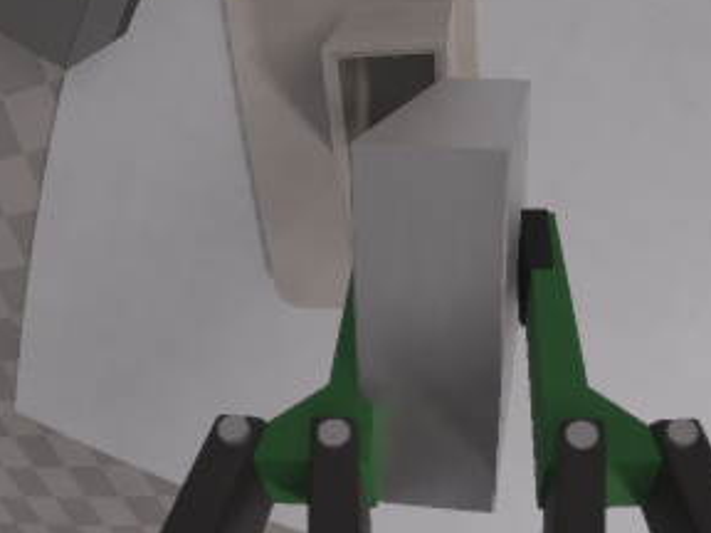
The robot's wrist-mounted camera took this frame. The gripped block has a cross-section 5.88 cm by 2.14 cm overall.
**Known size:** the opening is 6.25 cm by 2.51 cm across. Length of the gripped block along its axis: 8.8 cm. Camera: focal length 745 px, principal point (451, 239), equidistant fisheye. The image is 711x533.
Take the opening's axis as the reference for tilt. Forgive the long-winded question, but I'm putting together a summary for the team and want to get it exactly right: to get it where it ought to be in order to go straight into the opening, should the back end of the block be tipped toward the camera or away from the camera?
Away
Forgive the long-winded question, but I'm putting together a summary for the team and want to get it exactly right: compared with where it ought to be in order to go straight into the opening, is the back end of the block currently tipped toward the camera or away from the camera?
Toward
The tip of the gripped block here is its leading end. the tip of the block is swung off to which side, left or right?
right
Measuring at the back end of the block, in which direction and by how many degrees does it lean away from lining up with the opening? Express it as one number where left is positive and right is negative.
+7°
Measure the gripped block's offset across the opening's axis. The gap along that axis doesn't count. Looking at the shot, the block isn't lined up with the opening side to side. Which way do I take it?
Left
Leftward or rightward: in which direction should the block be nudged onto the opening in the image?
Leftward
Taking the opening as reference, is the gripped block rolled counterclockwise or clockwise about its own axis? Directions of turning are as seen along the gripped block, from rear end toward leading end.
Clockwise
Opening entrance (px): (394, 169)
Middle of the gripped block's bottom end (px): (484, 193)
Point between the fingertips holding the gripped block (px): (459, 240)
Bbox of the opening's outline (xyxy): [335, 55, 447, 269]
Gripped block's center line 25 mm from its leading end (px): (474, 221)
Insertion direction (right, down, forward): [0.03, -0.49, 0.87]
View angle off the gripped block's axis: 16°
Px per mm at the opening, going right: 3.7
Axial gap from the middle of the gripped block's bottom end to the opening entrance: 12.0 mm
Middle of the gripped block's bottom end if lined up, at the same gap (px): (389, 188)
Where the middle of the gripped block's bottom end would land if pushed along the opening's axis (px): (484, 174)
